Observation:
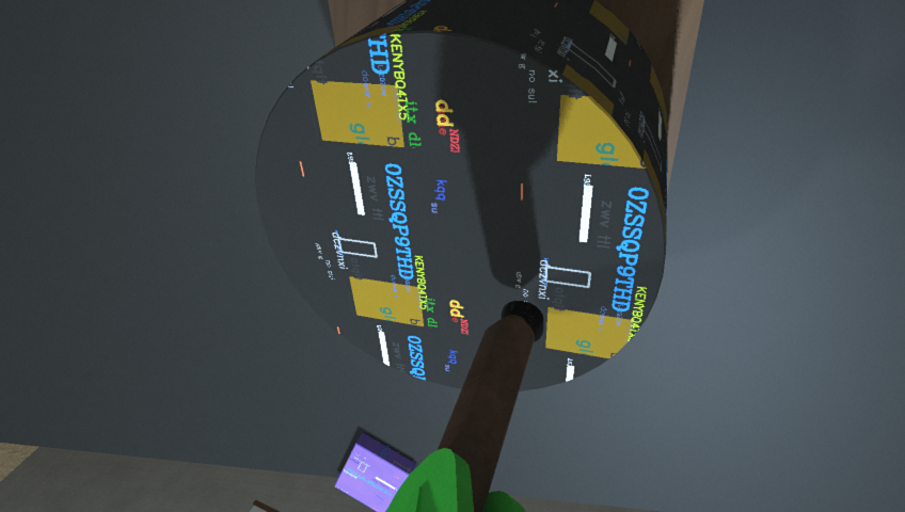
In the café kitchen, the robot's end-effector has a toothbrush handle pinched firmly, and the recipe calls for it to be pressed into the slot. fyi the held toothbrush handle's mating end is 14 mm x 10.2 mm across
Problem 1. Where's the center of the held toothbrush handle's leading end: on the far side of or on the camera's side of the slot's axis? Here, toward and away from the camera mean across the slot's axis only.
camera's side
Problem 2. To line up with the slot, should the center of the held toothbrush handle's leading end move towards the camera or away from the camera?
away
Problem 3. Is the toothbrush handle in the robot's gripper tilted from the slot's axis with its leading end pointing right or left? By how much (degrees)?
1 deg right
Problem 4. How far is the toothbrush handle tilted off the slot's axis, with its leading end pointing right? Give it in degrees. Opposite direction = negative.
1
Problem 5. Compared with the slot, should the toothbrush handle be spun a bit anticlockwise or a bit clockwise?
anticlockwise
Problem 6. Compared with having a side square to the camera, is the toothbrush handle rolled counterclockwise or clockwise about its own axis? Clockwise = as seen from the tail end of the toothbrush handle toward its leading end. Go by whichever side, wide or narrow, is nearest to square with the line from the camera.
clockwise
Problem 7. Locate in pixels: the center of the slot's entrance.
(522, 322)
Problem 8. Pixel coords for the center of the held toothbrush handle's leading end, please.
(512, 326)
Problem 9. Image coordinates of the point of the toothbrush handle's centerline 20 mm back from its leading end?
(491, 385)
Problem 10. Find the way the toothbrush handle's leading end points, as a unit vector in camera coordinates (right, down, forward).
[0.31, -0.57, 0.76]
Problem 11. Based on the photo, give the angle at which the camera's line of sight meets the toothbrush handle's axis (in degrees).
45
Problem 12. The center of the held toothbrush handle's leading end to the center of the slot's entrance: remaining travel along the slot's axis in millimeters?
10.3 mm
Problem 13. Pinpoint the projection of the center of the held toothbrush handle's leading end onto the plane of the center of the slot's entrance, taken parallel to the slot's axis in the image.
(520, 300)
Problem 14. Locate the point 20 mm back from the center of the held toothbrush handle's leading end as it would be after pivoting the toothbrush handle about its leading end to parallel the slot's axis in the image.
(493, 386)
